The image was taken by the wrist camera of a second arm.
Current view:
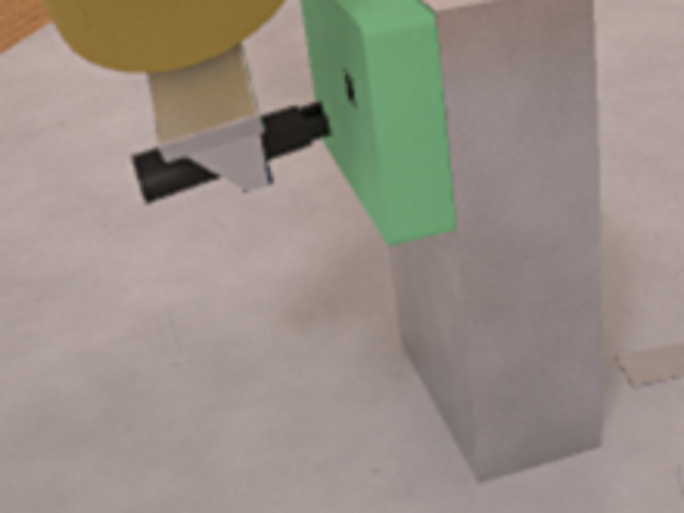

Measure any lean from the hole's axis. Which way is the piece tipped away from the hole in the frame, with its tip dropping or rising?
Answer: rising
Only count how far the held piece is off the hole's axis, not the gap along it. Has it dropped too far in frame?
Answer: Yes
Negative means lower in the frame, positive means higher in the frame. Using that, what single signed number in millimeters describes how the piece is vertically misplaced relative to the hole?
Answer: -6.1 mm
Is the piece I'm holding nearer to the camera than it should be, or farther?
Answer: It's farther than it should be.
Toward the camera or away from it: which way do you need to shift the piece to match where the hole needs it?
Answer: Toward
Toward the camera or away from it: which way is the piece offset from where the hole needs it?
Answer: Away
